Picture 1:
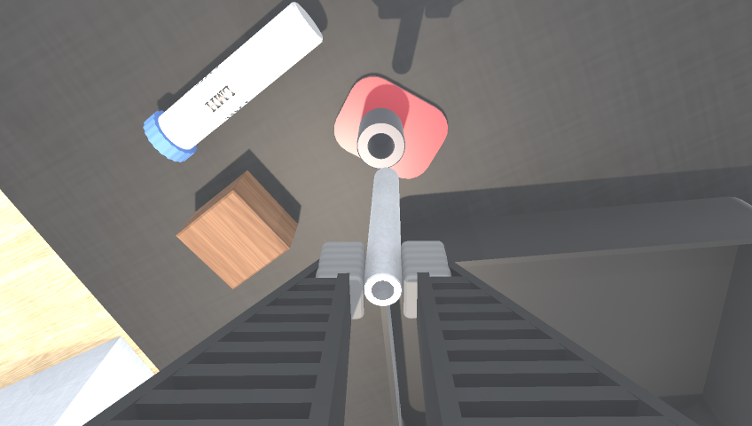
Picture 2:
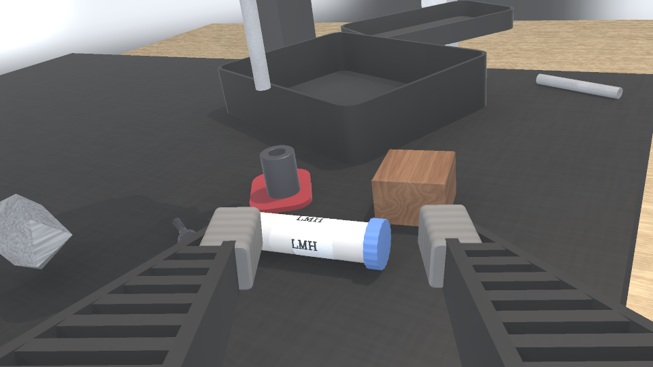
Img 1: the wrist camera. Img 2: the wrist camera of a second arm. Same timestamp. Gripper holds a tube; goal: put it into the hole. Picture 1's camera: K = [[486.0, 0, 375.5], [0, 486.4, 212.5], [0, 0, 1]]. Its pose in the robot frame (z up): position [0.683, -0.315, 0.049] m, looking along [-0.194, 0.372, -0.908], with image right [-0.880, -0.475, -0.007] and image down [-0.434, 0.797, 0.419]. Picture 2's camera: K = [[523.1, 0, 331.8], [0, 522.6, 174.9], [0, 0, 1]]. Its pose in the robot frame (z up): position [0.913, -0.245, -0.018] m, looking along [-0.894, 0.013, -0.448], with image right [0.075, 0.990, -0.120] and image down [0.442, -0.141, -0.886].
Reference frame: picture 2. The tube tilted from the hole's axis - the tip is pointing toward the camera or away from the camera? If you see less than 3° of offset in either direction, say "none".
none

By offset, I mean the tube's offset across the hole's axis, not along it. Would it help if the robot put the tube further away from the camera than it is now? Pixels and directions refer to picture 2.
No

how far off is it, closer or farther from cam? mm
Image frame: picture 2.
farther, 1 mm

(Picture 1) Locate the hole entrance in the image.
(381, 146)

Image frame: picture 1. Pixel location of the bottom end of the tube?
(386, 179)

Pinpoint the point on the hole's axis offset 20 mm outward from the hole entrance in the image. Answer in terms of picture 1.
(381, 163)

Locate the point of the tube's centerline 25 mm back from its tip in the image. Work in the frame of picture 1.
(385, 212)

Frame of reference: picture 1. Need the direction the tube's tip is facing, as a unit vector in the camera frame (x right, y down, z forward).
[0.03, -0.42, 0.91]

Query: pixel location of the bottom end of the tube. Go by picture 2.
(263, 88)

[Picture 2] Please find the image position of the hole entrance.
(276, 151)

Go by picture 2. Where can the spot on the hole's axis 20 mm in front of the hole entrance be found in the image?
(270, 116)

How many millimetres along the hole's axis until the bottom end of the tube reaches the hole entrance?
35 mm

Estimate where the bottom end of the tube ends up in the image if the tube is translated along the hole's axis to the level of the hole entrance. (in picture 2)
(275, 151)

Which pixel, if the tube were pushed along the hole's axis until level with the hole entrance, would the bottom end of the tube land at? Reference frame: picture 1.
(385, 145)

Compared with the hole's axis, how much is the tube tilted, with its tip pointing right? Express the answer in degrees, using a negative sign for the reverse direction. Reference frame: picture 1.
1
